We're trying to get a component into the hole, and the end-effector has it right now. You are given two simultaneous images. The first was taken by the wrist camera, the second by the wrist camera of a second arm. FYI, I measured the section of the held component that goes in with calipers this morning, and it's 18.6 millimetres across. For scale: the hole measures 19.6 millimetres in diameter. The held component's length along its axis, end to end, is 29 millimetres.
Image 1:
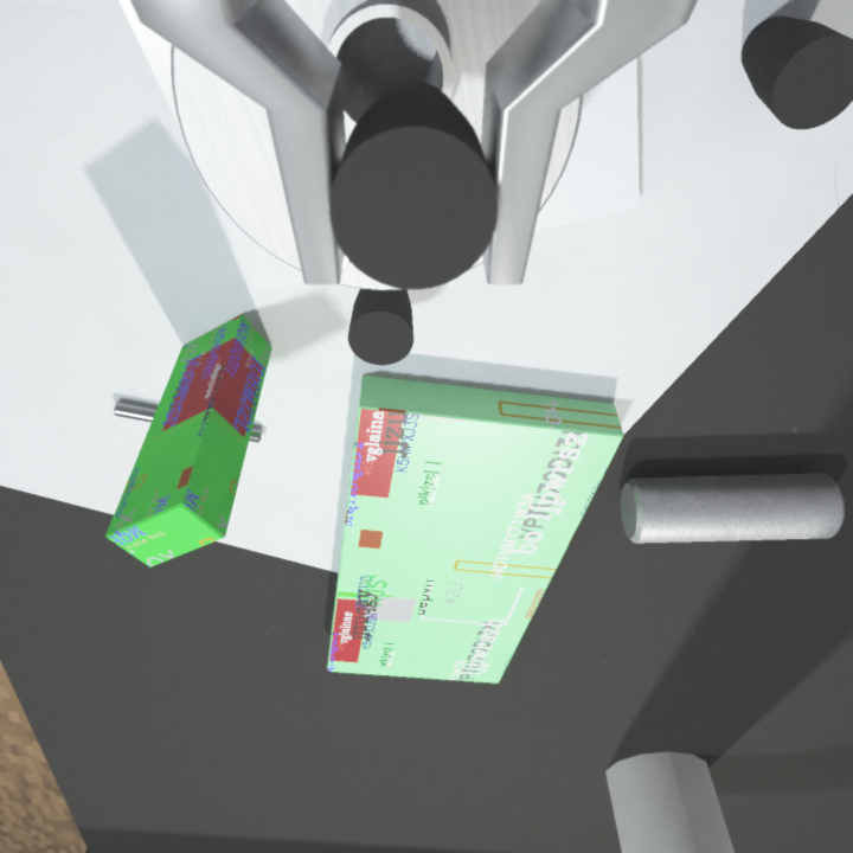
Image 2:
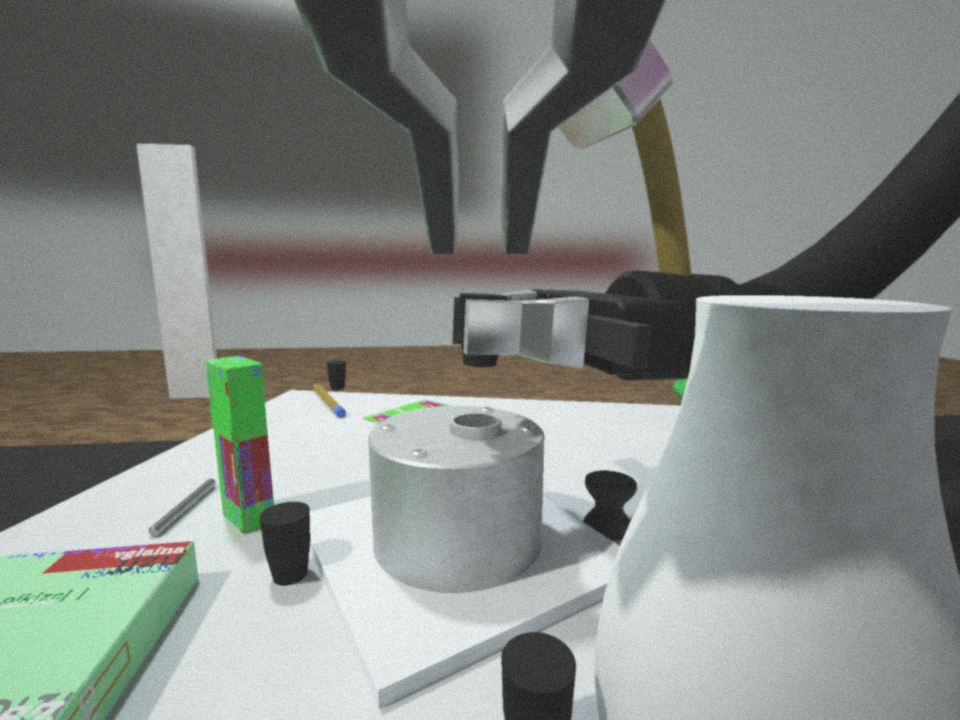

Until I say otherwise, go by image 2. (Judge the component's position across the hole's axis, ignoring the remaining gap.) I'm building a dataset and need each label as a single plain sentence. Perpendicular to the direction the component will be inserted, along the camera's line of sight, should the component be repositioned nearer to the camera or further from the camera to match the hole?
It should be repositioned further from the camera.
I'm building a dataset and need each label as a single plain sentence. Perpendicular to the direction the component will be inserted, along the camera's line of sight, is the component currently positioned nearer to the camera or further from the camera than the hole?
It is positioned nearer to the camera.
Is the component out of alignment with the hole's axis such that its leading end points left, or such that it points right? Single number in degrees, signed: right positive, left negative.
-2.6
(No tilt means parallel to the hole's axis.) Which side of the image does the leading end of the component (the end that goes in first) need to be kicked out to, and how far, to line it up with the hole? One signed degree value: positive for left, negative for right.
-2.6°
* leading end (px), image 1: (413,132)
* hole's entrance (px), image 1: (388,79)
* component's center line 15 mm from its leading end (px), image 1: (413,169)
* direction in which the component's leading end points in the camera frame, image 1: [0.00, -0.66, 0.75]
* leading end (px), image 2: (479,364)
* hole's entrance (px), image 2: (475,420)
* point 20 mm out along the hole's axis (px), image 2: (475,376)
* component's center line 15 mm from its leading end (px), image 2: (481,329)
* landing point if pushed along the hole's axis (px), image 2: (479,423)
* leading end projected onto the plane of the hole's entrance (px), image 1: (413,76)
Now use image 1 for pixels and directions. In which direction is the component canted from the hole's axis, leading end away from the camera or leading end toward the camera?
away
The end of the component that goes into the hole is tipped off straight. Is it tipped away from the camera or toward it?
away
